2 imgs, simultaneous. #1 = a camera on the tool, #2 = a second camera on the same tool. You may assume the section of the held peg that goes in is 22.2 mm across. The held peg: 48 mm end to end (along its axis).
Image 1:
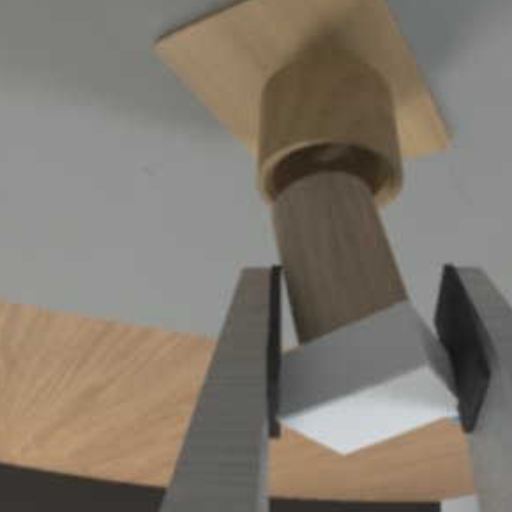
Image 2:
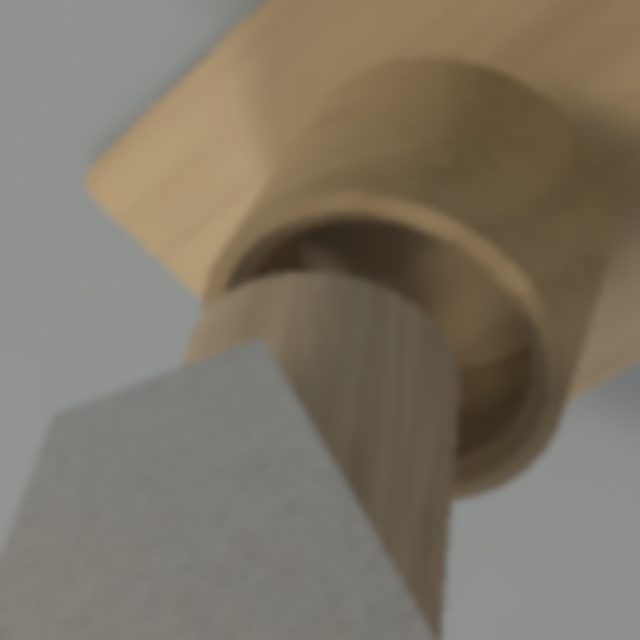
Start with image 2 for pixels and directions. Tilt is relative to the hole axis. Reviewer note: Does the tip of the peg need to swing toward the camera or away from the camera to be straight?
The tip needs to swing 2° away from the camera.

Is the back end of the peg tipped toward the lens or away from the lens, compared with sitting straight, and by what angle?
Away from the lens, 2°

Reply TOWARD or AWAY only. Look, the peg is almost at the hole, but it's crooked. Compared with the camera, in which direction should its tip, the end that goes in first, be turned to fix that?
AWAY

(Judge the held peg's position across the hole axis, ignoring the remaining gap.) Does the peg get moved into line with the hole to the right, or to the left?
right

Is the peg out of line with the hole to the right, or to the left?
left

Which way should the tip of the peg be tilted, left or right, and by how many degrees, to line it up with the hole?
Right, 14 degrees

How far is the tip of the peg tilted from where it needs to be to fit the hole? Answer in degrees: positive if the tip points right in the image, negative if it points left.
-14°

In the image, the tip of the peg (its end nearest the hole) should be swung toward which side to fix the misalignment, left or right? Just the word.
right
